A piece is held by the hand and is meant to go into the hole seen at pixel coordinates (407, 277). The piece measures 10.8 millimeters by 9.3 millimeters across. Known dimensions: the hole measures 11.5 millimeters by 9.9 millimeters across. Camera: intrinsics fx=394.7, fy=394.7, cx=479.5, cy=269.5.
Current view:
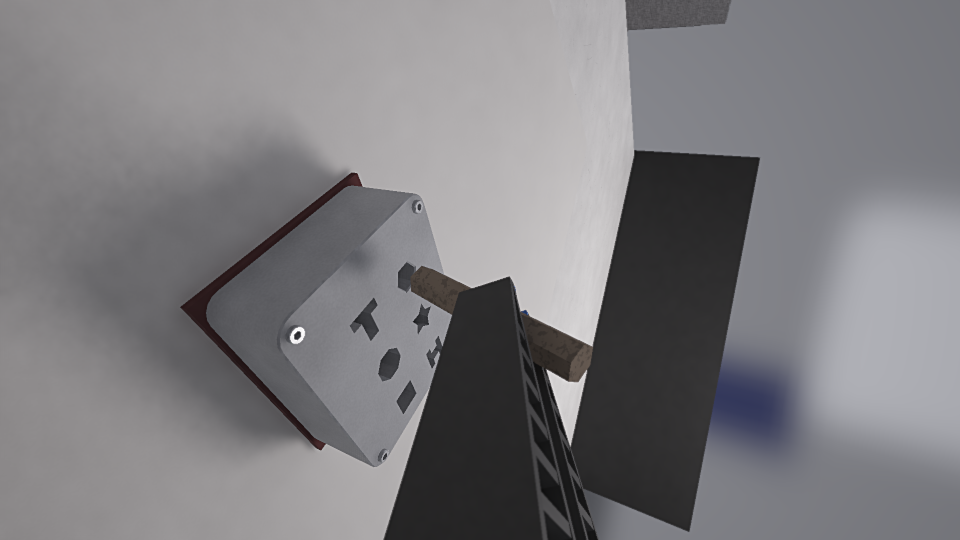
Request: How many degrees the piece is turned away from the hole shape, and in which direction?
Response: 9° counterclockwise
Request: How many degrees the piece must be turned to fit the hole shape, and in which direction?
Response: 9° clockwise
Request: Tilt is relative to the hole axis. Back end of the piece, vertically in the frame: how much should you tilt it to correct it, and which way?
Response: 10°, up
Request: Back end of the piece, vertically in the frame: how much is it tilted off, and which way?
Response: 10°, down
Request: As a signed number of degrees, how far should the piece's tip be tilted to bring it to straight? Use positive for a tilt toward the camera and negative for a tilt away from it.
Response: +17°
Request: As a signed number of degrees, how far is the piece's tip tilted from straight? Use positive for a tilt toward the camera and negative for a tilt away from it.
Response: -17°
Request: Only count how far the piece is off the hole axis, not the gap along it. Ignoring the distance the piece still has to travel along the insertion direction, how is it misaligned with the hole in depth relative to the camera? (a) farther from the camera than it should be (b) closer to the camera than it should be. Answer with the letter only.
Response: b
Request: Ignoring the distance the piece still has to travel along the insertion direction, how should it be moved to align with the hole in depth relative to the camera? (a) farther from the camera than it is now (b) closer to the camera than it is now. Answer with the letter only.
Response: a
